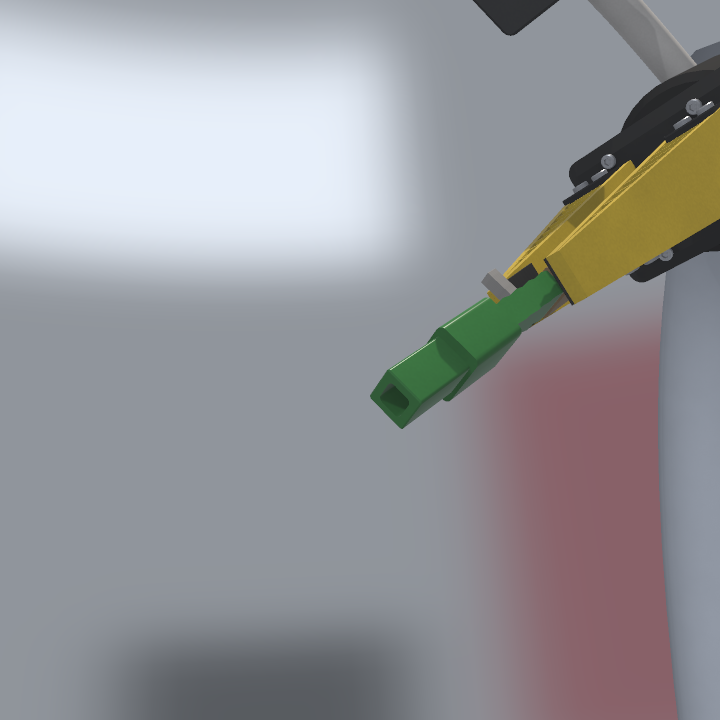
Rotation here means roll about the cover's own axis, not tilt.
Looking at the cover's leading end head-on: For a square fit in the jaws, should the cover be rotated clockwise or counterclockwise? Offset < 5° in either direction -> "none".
Clockwise

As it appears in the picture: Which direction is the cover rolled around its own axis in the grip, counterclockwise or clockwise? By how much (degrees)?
Counterclockwise, 19°

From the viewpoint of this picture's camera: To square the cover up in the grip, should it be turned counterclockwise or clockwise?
Clockwise
